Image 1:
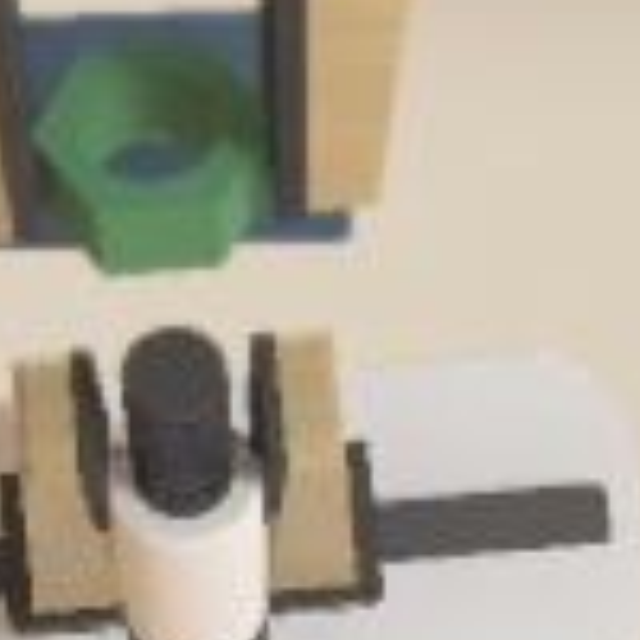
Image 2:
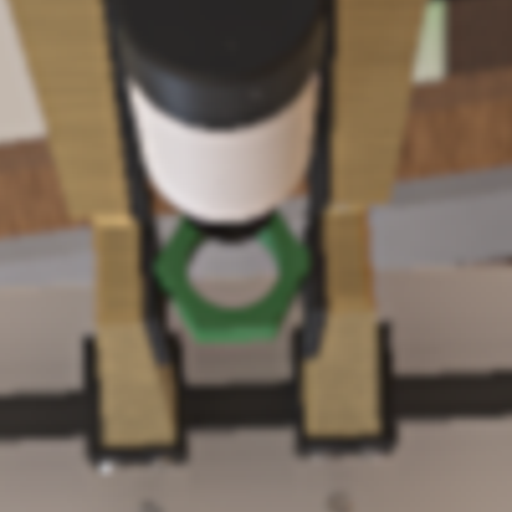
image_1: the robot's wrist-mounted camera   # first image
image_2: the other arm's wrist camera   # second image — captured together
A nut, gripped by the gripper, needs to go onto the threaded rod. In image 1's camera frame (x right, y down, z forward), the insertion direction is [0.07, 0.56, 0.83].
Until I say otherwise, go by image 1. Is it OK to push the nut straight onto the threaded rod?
Yes. It's lined up and straight, so slide it straight on.
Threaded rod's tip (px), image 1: (173, 368)
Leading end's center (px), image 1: (156, 192)
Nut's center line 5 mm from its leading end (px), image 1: (153, 153)
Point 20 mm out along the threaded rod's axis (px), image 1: (161, 237)
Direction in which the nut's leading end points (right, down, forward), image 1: [0.07, 0.56, 0.83]
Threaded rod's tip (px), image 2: (229, 200)
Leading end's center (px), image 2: (232, 261)
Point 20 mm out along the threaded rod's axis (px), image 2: (232, 249)
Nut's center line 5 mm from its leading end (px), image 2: (233, 271)
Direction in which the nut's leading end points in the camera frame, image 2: [-0.03, -0.21, -0.98]
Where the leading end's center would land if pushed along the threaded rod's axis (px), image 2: (229, 200)
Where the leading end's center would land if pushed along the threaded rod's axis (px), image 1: (173, 368)
